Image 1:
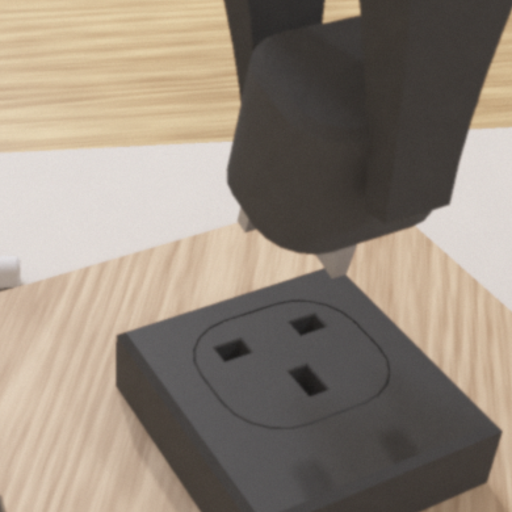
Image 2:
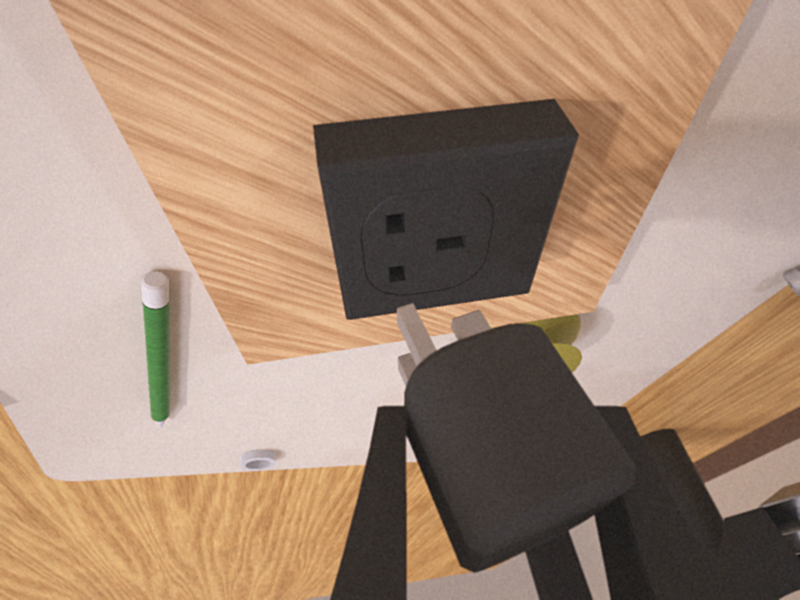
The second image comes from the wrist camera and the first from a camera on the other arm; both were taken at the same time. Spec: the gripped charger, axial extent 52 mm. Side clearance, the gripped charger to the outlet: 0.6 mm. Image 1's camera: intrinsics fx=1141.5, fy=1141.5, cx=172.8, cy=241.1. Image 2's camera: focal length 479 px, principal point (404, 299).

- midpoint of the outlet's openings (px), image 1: (291, 360)
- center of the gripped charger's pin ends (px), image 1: (313, 241)
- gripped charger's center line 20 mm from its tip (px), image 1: (332, 181)
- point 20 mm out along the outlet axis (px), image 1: (299, 298)
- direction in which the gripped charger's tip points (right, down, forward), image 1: [-0.12, 0.66, 0.74]
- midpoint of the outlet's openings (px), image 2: (427, 247)
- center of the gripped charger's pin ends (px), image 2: (438, 326)
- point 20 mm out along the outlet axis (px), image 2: (441, 297)
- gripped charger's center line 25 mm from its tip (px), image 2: (483, 410)
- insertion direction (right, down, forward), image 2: [-0.17, -0.78, 0.60]
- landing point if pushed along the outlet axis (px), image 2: (415, 237)
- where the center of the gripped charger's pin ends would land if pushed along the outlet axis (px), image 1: (298, 344)

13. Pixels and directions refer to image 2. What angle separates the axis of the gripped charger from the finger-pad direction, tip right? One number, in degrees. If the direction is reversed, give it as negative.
-21.6

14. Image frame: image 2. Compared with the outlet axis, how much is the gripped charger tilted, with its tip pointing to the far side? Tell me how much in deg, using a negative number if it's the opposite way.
-3.0

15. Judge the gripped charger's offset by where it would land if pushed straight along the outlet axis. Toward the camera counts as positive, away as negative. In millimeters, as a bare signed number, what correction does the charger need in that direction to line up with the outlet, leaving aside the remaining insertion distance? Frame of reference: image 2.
-5.4

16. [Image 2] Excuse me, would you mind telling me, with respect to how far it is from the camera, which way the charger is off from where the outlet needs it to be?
Too near the camera

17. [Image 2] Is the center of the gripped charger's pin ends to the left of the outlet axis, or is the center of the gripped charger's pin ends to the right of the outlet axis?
left

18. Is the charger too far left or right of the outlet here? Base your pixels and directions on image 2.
left
